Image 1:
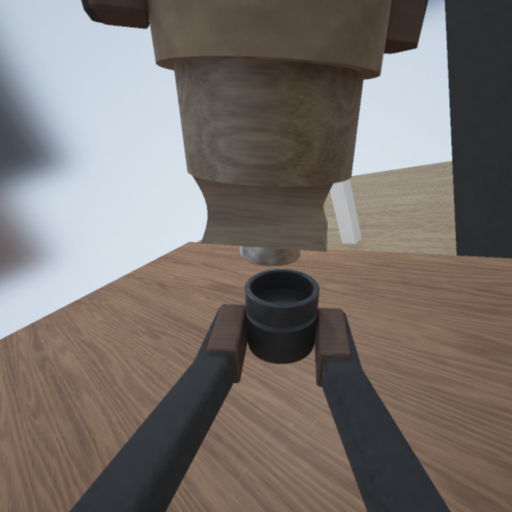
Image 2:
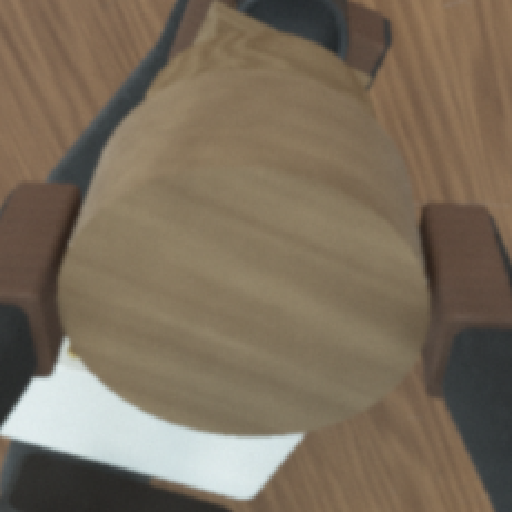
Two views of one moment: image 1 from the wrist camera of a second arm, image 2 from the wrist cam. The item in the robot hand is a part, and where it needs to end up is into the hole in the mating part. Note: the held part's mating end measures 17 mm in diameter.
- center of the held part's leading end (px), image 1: [270, 254]
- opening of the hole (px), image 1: [282, 285]
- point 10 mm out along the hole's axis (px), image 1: [282, 255]
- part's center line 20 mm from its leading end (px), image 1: [270, 177]
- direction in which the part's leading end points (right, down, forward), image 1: [-0.04, 0.84, 0.54]
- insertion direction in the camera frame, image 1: [-0.04, 0.80, 0.60]
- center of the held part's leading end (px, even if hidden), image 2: [264, 80]
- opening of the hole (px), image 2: [289, 42]
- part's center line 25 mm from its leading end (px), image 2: [257, 154]
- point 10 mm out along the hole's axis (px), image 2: [287, 69]
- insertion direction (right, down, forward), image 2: [0.06, -0.68, 0.73]
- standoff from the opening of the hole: 11.6 mm
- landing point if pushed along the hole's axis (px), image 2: [268, 49]
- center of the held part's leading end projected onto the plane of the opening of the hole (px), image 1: [271, 290]

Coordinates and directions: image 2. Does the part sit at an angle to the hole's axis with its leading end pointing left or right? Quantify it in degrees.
1.0 degrees left

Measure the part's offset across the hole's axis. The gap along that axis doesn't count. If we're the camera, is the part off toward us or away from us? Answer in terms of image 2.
away from us

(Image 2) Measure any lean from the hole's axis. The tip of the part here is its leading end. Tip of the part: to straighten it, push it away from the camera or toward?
Toward

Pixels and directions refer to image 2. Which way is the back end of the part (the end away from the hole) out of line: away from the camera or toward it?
Toward it

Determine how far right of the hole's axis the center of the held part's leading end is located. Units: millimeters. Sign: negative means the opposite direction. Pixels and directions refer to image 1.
-3.4
